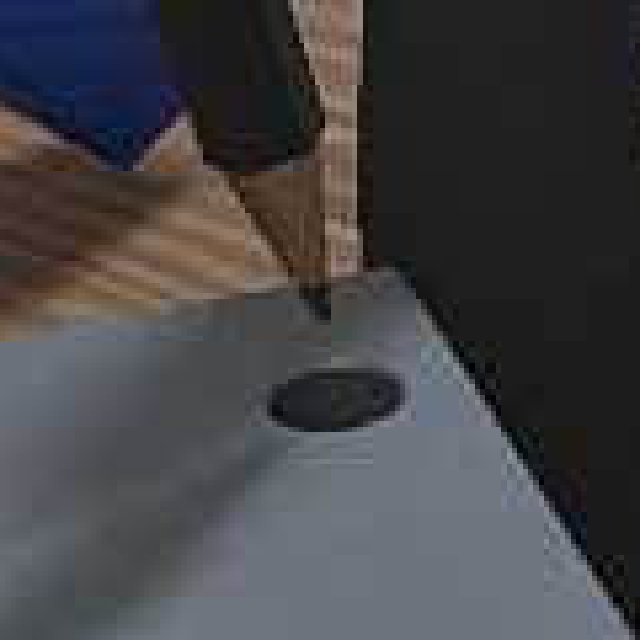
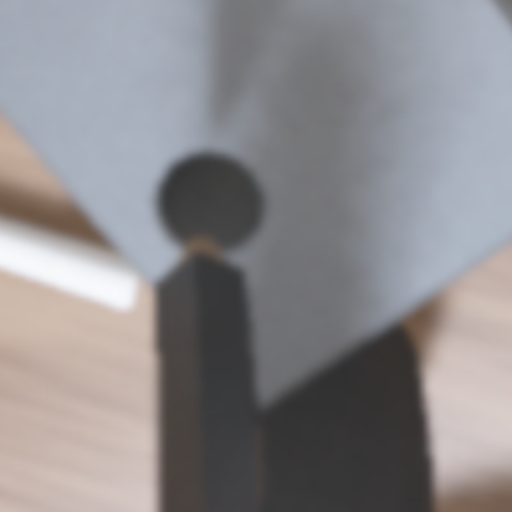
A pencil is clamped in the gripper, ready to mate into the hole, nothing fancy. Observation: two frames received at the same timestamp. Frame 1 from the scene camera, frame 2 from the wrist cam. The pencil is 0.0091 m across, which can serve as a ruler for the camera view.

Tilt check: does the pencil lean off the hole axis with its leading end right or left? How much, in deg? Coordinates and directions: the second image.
Left, 7.5°
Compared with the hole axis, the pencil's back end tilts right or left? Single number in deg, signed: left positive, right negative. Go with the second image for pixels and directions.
-7.5
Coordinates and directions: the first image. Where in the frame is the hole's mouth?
[334, 396]
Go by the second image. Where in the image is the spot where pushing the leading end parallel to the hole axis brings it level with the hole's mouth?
[210, 205]
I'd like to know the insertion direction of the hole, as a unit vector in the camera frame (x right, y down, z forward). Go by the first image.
[0.02, 0.77, 0.64]
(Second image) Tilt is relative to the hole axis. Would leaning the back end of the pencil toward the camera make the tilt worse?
Yes
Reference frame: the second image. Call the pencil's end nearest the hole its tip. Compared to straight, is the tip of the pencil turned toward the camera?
No
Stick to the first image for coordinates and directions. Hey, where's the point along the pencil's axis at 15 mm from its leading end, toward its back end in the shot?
[262, 129]
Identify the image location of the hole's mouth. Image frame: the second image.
[209, 205]
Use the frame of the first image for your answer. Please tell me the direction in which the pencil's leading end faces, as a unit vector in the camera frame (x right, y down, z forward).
[0.20, 0.74, 0.65]
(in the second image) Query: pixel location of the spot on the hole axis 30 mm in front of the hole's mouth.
[159, 368]
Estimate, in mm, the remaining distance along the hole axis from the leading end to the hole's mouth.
6.1 mm
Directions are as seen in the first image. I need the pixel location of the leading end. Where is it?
[324, 320]
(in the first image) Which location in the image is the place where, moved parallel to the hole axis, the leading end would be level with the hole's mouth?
[333, 395]
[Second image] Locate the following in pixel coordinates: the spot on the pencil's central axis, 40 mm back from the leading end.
[208, 433]
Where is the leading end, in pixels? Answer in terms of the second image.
[200, 236]
